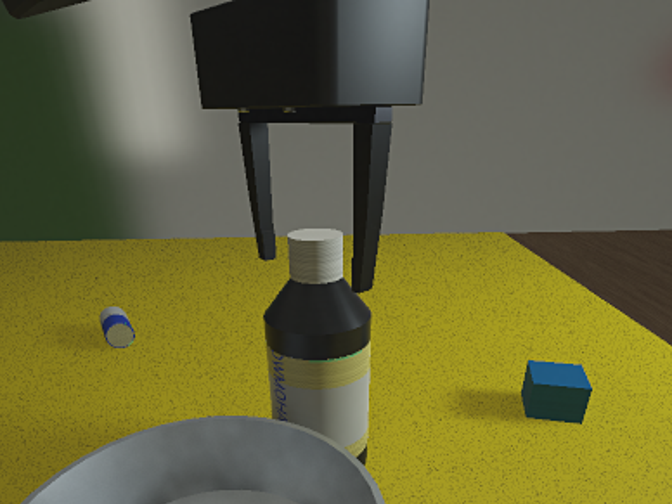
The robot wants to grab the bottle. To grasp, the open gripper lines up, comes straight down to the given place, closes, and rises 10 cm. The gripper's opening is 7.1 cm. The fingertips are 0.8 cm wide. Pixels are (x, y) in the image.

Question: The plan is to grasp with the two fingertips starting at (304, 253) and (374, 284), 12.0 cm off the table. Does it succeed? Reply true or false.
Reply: false
